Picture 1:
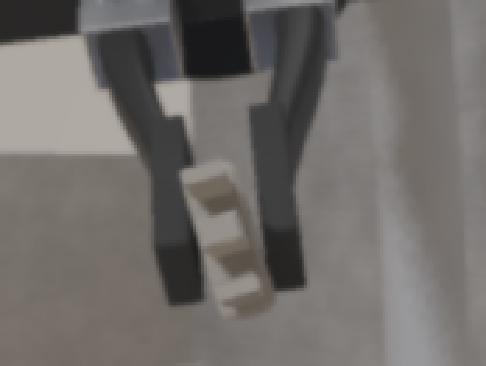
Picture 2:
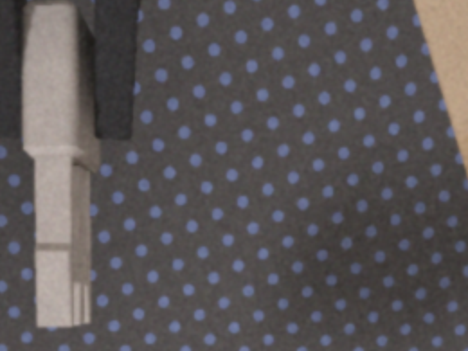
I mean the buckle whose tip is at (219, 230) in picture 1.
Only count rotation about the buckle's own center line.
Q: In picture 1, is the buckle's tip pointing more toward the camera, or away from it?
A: toward
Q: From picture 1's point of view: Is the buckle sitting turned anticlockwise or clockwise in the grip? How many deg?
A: anticlockwise, 9 degrees
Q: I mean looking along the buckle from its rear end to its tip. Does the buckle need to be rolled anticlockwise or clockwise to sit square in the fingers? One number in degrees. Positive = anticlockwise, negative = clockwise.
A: 9
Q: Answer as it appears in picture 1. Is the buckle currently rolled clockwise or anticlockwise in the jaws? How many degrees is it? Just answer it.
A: anticlockwise, 9 degrees
